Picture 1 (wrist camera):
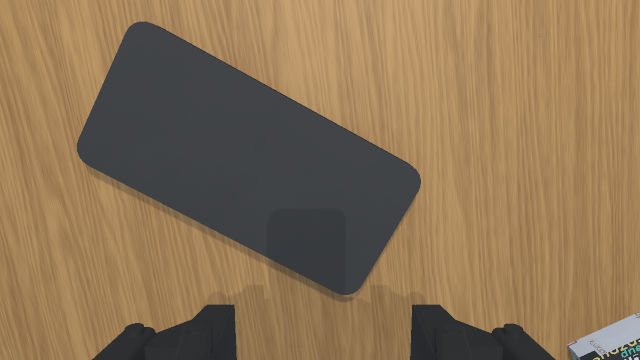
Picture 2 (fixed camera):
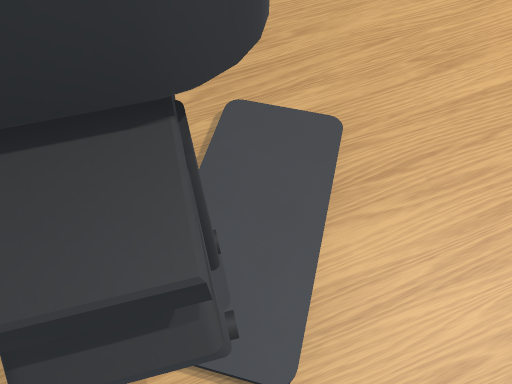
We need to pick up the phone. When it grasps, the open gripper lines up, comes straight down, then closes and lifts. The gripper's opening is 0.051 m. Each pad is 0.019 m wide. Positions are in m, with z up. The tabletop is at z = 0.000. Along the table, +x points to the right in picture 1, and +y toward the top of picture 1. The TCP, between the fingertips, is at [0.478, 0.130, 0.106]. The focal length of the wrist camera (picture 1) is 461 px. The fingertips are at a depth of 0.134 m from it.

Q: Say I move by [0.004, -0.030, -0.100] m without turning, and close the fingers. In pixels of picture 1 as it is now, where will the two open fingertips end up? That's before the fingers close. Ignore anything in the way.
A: [281, 286] and [380, 286]

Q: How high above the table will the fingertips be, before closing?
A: 0.006 m

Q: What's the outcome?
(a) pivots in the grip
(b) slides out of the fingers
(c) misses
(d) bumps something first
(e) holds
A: b

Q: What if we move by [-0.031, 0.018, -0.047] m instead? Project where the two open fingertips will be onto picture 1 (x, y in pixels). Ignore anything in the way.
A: [176, 228] and [309, 228]

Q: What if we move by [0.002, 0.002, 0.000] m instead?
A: [242, 326] and [417, 326]

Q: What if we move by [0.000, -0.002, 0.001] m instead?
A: [235, 343] and [411, 343]

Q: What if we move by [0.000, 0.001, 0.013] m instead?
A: [226, 355] and [420, 355]

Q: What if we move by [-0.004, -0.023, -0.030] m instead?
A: [241, 348] and [381, 348]
